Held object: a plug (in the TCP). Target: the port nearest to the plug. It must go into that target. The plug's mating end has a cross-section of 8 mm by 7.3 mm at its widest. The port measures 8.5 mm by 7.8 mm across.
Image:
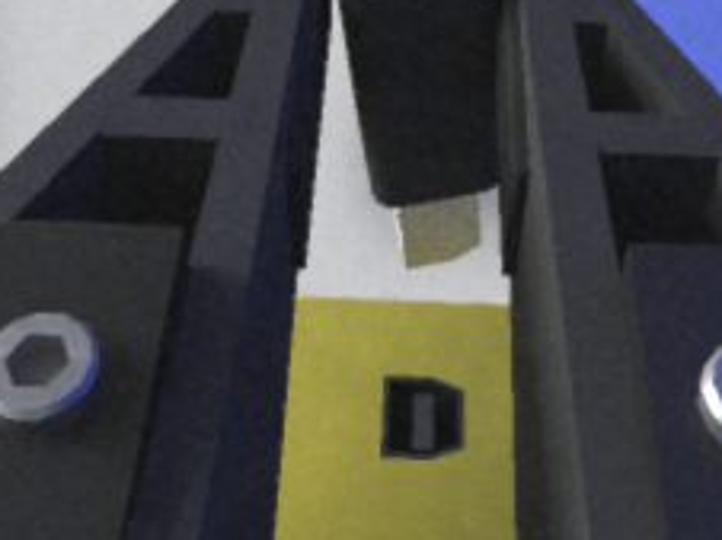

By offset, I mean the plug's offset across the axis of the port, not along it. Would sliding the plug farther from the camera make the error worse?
Yes
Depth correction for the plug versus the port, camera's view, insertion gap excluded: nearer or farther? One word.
nearer
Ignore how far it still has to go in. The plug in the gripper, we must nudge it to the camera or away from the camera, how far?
To the camera, 1.5 mm.
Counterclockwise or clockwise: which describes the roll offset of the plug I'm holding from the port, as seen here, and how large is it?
Counterclockwise, 11°.
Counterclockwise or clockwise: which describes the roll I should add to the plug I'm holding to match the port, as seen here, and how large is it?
Clockwise, 11°.
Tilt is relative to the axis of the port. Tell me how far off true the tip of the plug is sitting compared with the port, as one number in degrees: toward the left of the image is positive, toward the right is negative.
-6°
